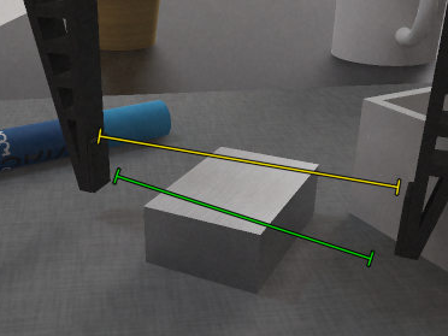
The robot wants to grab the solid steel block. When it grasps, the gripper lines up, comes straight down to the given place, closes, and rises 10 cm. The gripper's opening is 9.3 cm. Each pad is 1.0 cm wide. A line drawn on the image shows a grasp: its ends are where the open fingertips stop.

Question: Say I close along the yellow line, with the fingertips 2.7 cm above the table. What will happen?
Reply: The fingers miss it, and close on air.
